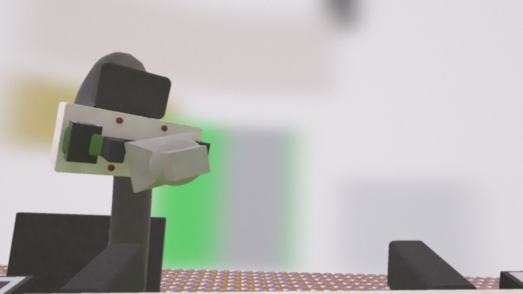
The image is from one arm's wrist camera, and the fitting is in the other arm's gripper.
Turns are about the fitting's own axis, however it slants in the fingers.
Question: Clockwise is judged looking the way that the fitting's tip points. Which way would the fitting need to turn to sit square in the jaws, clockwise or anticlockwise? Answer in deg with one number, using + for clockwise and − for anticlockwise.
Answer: -18
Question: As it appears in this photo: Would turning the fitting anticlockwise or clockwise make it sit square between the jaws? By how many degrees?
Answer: clockwise, 18 degrees
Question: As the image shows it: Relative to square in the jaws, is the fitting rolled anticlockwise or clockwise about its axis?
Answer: anticlockwise
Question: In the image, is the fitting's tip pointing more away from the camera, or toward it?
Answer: toward
